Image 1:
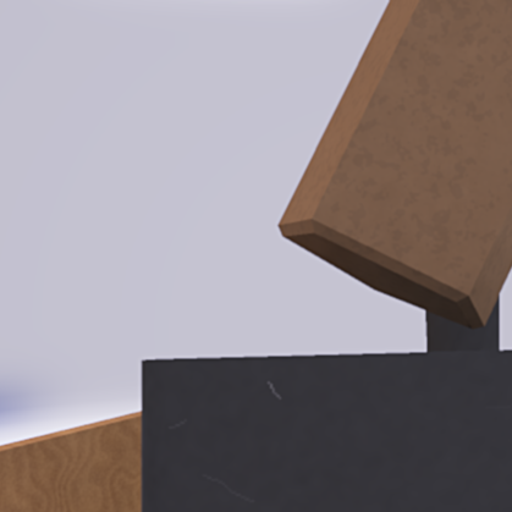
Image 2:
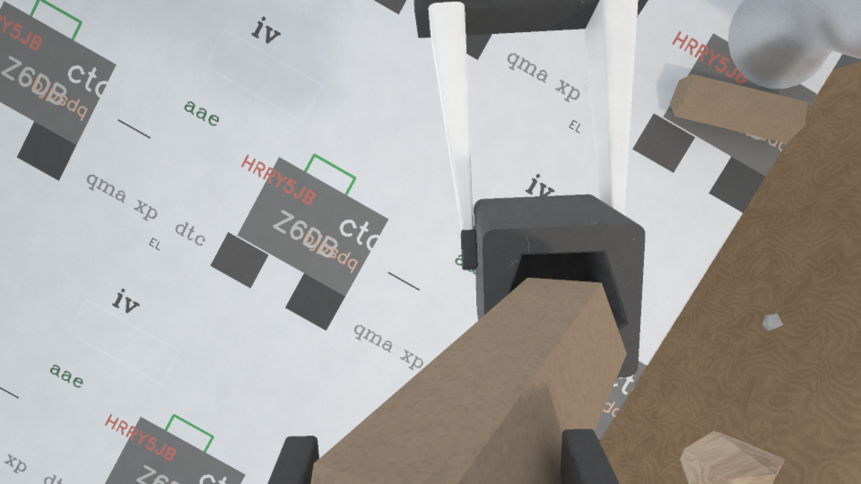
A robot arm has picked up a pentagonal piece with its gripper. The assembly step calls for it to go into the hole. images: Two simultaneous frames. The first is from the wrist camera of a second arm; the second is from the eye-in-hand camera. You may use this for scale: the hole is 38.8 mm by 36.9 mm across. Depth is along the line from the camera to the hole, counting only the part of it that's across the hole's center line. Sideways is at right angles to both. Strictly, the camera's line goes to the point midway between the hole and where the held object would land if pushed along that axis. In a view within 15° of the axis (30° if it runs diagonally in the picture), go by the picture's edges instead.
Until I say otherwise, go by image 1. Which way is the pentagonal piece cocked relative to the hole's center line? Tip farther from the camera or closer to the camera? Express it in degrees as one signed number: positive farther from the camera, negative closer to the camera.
1
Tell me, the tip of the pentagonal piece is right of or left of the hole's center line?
Right
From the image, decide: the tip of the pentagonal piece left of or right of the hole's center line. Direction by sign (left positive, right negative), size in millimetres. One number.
-1
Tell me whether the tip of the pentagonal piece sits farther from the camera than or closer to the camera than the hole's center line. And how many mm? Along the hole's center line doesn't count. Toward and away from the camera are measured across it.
Farther, 2 mm
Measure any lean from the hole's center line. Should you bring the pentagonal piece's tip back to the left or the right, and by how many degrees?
The right, 27°
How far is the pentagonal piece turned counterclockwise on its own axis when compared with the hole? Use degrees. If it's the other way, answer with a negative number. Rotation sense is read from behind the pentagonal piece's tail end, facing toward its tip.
3
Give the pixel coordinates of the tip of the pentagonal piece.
[379, 279]
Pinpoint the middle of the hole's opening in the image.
[372, 361]
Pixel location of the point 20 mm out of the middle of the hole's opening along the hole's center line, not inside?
[368, 214]
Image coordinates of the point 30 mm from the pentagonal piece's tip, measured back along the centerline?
[473, 86]
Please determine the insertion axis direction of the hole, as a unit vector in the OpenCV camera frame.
[0.03, 1.00, -0.08]
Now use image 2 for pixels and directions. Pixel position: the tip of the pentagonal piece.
[565, 326]
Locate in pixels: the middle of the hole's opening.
[562, 305]
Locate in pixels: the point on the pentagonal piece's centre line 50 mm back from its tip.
[500, 415]
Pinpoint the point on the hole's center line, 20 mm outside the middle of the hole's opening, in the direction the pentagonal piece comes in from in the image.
[578, 333]
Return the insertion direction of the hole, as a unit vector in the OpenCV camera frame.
[0.03, -0.26, 0.97]
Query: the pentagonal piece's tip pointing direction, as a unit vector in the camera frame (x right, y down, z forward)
[0.48, -0.23, 0.85]
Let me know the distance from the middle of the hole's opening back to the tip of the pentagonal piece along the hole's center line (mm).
11 mm
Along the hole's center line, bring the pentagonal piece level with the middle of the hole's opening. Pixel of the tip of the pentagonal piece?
[557, 311]
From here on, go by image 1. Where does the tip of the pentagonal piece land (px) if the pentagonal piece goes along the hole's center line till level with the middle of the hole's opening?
[382, 362]
